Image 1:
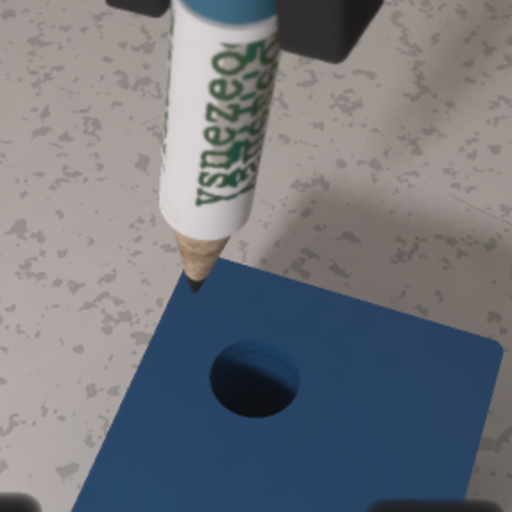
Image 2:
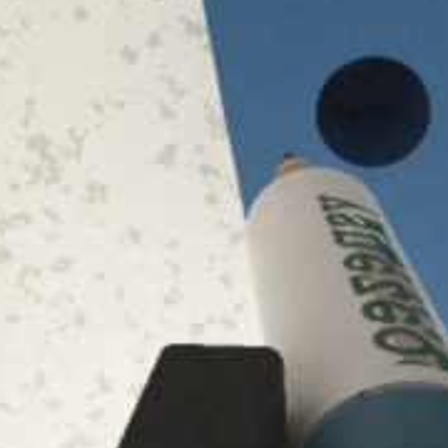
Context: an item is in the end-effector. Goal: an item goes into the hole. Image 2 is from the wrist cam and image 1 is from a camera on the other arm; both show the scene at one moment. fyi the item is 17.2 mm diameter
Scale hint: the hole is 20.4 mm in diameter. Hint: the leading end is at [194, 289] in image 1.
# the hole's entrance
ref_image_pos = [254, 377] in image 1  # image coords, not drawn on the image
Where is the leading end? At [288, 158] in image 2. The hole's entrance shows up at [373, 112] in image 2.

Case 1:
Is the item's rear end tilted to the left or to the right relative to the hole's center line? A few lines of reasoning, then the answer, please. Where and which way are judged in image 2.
Leading end at [288, 158]
50 mm back along its center line: [339, 304]
If it were straight, that would be at [302, 305]
The difference has a component of 36.0 px to the right
At about 9.51 px/mm, that's 36.0 / 9.51 = 3.8 mm
Its rear end leans asin(3.8 / 50) = 4° that way, so its leading end points to the left
Answer: right

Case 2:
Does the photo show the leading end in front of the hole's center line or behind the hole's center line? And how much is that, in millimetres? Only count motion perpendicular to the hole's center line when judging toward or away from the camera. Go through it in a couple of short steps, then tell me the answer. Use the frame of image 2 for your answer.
Image 2: leading end at [288, 158], hole at [373, 112]
Image 1: leading end at [194, 289], hole at [254, 377]
Let g be the gap along the axis, d the offset away from image 2's camera, and s the offset to the right in image 2
s ≈ -15.1 mm
In image 2 it looks 1.5 mm out along the axis: 0.28 g + 0.95 d + 0.14 s = 1.5
In image 1 it looks 17.2 mm out along the axis: 0.5 g - 0.85 d - 0.15 s = 17.2
Solving: g = 24.2 mm, d = -3.3 mm
Answer: in front, 3.3 mm

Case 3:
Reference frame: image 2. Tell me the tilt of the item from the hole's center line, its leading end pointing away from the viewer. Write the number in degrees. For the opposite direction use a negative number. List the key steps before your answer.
If it were straight, the item would be seen about 18° from end-on
It's seen about 19° from end-on
Its rear end leans 19 - 18 = 1° away from the viewer, so its leading end points toward the viewer
Answer: -1

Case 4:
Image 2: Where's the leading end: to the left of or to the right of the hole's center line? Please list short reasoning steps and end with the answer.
Leading end at [288, 158], hole at [373, 112]
Gap along the axis ≈ 24.3 mm
Pushed straight in, it lands at [285, 115]
Its miss has a component of 86.8 px to the left
Scale that way ≈ 5.74 px/mm
Offset = 86.8 / 5.74 = 15.1 mm
Answer: left
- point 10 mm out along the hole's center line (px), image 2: [380, 128]
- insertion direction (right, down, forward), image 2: [-0.12, -0.37, 0.92]
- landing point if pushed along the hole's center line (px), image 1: [194, 349]
